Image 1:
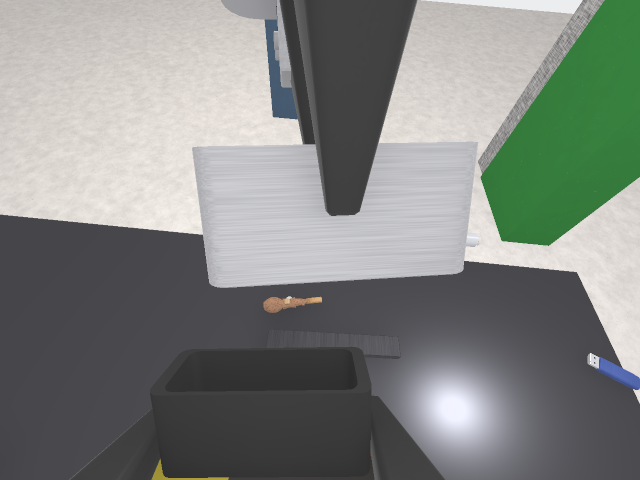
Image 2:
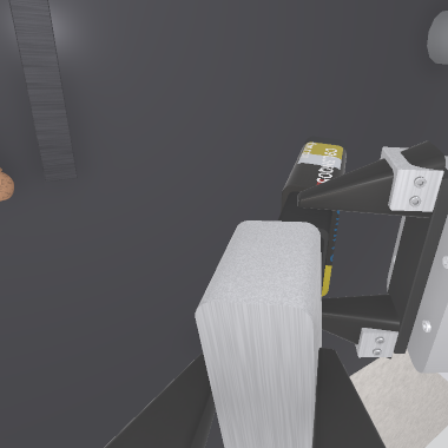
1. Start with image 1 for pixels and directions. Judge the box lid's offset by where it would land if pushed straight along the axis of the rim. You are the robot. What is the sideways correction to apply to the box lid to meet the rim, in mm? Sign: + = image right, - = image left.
-19.2 mm
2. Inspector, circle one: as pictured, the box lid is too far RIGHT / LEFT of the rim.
Right
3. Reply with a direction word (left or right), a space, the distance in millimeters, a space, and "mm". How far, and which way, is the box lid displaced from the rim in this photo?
right 19.2 mm
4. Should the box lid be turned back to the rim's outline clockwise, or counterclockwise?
clockwise
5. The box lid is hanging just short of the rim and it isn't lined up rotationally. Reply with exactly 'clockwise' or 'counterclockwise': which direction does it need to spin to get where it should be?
clockwise
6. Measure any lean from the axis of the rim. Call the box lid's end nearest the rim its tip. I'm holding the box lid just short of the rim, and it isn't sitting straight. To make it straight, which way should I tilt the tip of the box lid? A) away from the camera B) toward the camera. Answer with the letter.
B
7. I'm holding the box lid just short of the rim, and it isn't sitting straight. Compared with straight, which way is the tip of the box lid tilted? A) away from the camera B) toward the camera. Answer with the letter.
A
